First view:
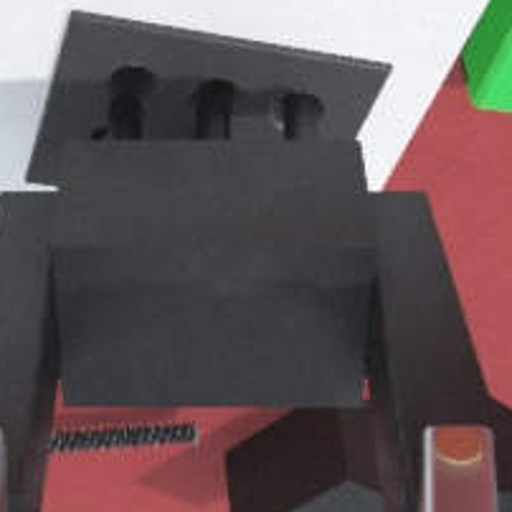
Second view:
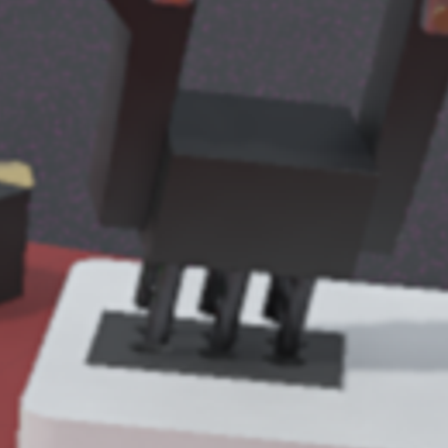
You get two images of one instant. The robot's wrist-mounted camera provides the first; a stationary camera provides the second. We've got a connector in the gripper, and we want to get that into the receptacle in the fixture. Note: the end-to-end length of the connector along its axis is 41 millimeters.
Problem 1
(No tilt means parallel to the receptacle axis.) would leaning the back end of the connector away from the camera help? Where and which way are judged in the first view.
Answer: yes
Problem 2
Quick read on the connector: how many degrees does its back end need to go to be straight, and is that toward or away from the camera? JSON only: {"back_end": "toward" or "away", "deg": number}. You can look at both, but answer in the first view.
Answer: {"back_end": "away", "deg": 15}
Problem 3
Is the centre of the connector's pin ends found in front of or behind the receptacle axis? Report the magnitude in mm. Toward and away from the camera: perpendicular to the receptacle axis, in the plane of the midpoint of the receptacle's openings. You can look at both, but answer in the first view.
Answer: in front, 0.1 mm
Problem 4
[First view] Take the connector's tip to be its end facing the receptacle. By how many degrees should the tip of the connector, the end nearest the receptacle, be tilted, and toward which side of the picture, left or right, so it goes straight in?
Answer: 3° to the left
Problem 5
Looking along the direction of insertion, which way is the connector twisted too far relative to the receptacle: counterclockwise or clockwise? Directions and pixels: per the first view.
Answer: counterclockwise
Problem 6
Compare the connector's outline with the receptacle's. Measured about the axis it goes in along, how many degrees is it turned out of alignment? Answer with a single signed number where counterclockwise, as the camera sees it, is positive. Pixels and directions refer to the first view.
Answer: +16 degrees
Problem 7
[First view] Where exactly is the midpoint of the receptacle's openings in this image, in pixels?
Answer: (203, 129)
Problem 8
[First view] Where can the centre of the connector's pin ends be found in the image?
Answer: (212, 144)
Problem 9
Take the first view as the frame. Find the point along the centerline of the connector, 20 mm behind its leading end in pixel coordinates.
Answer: (212, 227)
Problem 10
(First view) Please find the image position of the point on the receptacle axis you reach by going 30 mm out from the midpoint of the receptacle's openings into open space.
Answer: (220, 297)
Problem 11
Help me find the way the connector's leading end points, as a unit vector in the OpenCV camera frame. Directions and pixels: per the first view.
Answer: [0.00, -0.60, 0.80]
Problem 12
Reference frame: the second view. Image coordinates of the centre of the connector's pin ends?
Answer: (214, 328)
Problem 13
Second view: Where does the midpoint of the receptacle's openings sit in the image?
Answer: (218, 344)
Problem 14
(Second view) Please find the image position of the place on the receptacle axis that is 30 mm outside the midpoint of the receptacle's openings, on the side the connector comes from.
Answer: (232, 183)
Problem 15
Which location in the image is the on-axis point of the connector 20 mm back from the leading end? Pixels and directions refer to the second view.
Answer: (238, 231)
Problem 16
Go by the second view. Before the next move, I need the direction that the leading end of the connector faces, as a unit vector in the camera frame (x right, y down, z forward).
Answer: [-0.19, 0.86, 0.47]
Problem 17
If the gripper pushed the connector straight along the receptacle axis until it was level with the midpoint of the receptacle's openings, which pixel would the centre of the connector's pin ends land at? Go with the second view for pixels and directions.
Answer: (213, 345)
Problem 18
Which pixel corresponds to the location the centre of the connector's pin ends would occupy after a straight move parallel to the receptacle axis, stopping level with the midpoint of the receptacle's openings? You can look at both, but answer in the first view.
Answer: (211, 127)
